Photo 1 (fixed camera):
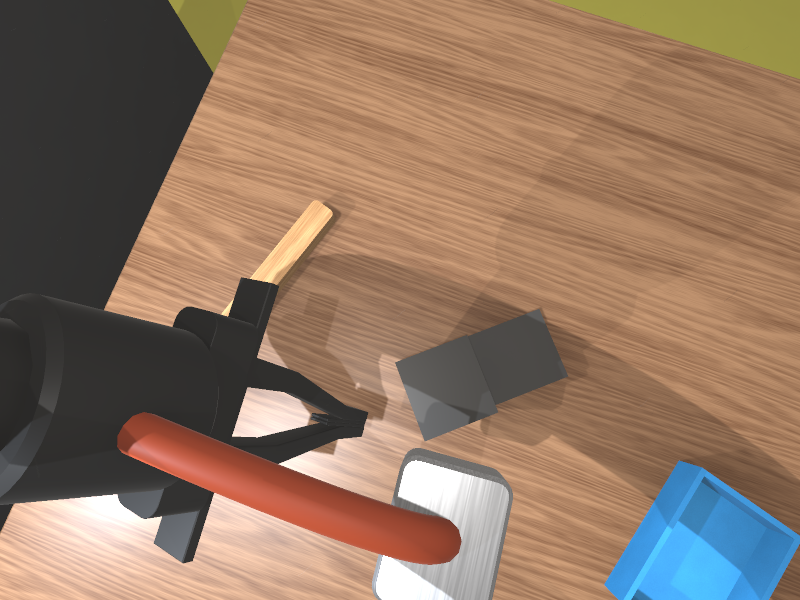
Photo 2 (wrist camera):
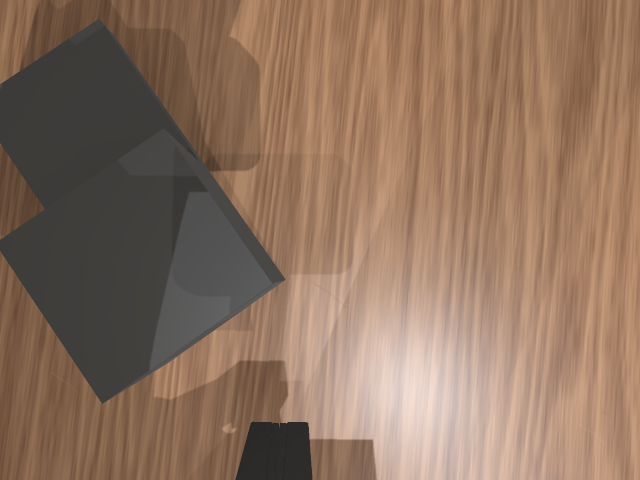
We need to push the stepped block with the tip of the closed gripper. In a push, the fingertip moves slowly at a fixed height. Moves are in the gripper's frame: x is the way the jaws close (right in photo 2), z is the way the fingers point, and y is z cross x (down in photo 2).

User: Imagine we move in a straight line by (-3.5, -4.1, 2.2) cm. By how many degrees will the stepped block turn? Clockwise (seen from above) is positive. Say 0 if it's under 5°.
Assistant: 0
